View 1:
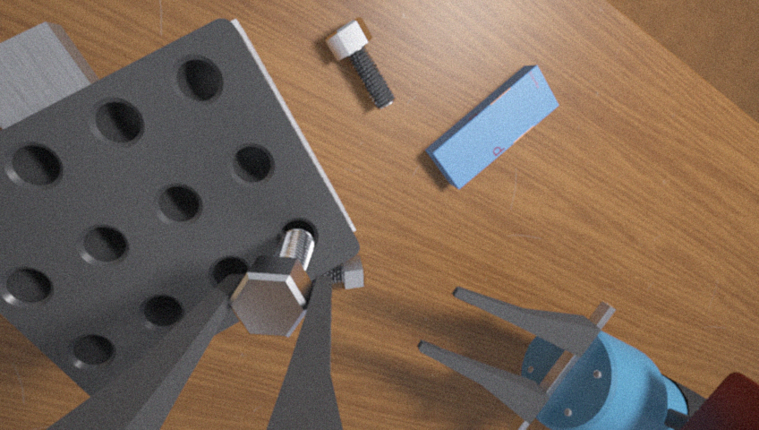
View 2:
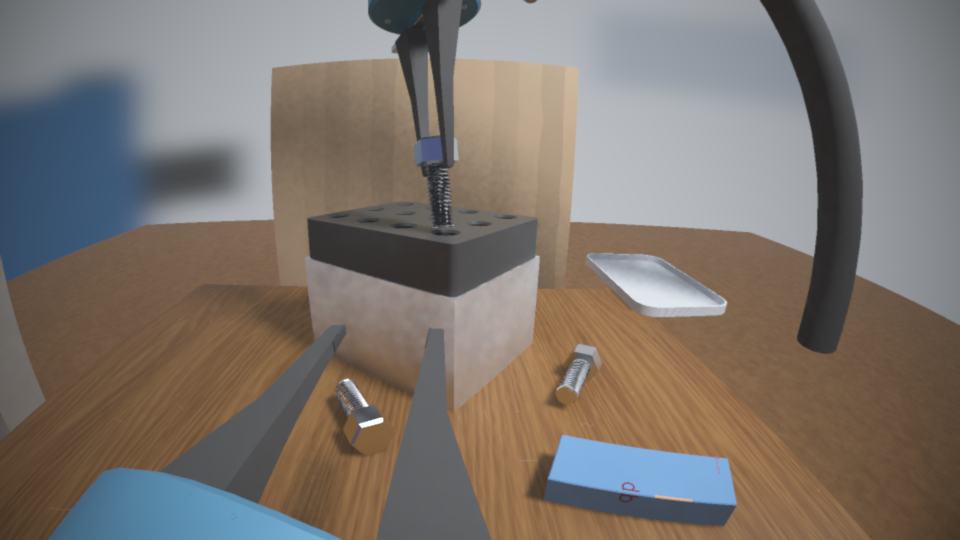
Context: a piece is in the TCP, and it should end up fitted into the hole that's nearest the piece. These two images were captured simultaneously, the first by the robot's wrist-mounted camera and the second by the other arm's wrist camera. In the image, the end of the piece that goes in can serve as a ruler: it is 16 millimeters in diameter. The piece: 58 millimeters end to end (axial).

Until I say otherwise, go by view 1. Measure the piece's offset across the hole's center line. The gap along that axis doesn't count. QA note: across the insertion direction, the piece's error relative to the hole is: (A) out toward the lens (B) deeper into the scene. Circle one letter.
B
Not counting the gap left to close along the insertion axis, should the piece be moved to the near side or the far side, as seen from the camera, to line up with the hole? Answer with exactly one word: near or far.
near
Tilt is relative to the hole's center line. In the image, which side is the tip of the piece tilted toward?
Right
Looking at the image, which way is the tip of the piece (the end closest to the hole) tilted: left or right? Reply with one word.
right
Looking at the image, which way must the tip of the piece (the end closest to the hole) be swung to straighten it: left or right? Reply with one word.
left
